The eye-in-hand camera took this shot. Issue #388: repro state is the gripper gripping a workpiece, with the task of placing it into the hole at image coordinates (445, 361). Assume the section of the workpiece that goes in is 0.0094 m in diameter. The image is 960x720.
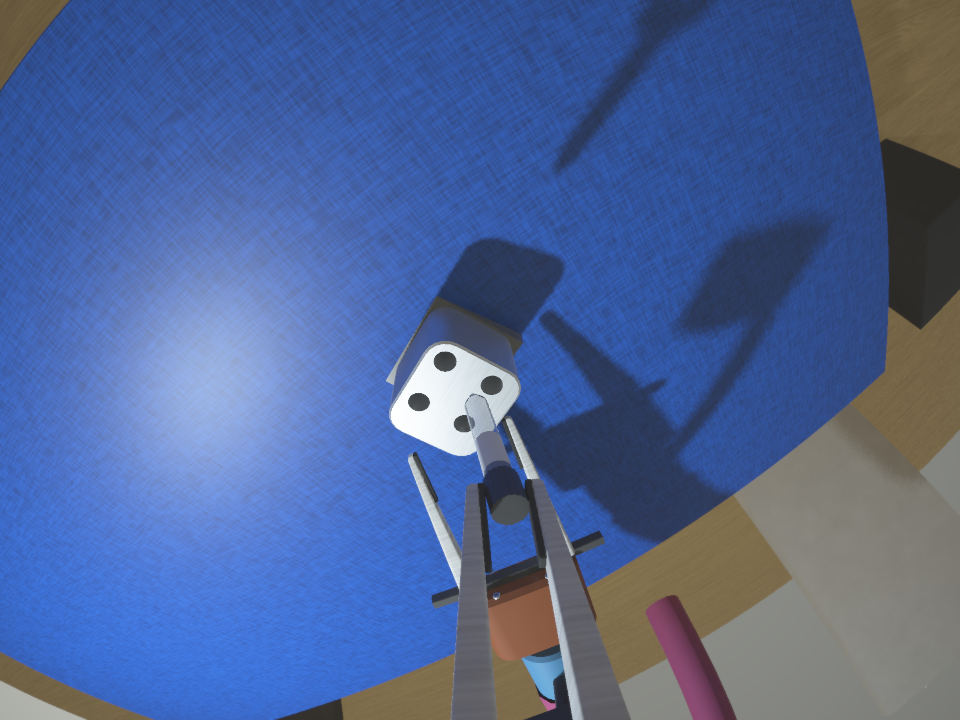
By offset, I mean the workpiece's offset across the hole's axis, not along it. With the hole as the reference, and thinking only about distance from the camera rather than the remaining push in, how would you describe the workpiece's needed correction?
Further from the camera

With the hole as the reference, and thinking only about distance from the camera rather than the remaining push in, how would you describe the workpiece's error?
Closer to the camera than the target

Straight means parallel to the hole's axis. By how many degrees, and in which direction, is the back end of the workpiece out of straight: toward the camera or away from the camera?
4°, toward the camera

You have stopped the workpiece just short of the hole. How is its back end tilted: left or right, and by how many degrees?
Right, 6°

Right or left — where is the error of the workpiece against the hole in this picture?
Right
